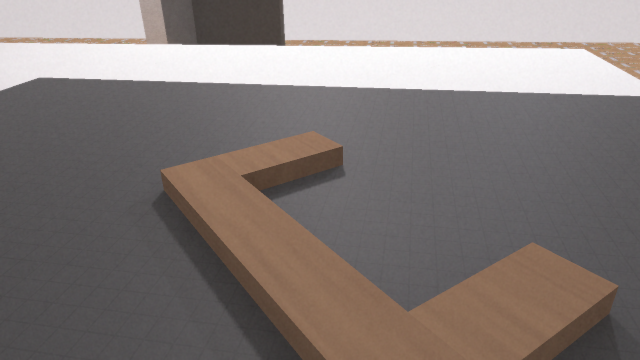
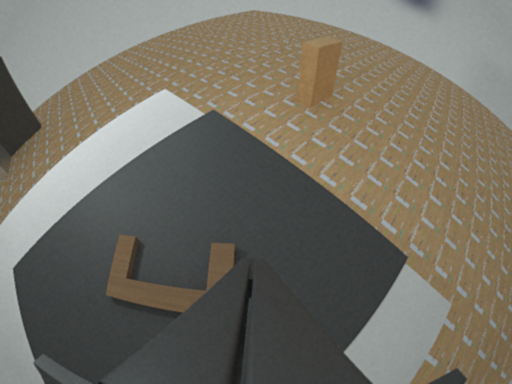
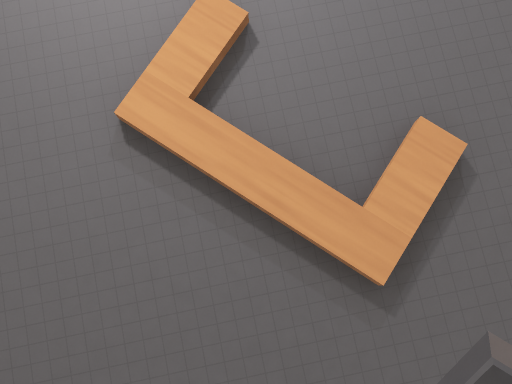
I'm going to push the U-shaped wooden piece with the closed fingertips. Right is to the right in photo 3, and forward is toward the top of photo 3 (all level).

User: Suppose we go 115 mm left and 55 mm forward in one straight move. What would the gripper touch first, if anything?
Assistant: Nothing
